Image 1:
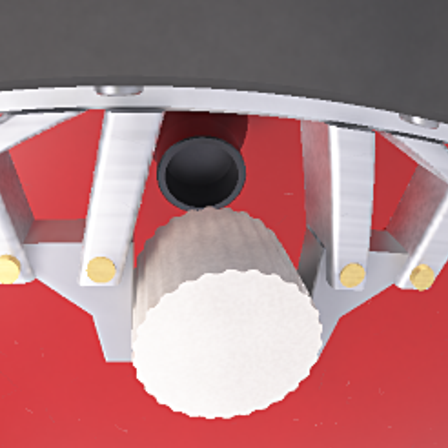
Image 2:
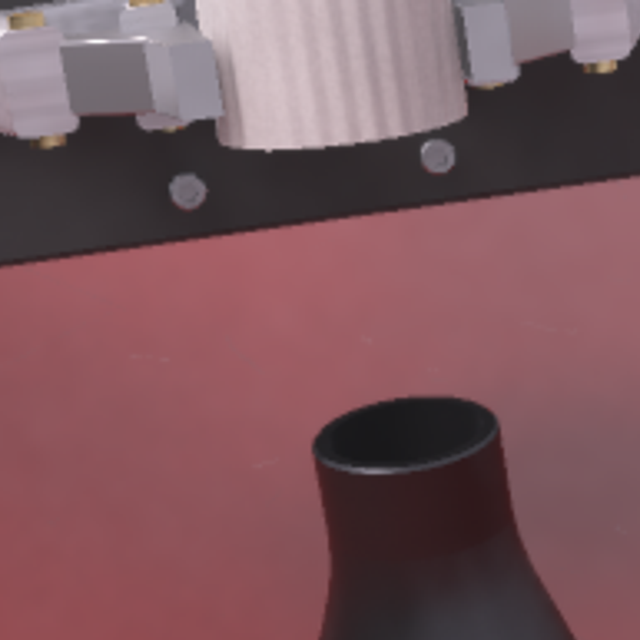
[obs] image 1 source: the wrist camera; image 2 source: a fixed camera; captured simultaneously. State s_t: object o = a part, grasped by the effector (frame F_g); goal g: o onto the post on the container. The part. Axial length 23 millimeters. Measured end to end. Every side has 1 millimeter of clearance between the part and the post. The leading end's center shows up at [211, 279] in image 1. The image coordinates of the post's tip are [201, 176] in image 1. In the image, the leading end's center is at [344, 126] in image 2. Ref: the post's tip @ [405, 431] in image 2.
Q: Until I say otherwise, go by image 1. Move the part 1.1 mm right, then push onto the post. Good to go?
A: Not yet. Swing the part's rear end 4.1° left and 9.7° away from the camera, pivoting on its leading end. Then make that move, and push it straight on.
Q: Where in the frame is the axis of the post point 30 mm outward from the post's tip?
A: [211, 243]
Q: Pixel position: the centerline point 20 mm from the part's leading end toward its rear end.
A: [227, 342]
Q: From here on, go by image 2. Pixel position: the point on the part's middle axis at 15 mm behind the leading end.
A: [325, 6]
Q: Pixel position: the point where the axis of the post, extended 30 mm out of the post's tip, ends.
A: [368, 215]
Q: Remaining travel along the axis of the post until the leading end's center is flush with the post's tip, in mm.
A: 42.1 mm
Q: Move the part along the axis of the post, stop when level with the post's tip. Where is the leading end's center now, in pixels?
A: [396, 433]
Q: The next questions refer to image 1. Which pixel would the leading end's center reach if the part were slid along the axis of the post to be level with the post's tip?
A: [197, 176]
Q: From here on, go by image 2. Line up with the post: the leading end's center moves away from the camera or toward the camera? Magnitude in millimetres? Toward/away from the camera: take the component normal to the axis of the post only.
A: away, 0.1 mm
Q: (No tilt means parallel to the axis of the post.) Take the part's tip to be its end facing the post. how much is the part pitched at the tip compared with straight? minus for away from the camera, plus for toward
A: +10.5°
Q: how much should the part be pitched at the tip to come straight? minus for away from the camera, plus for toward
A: -10.5°
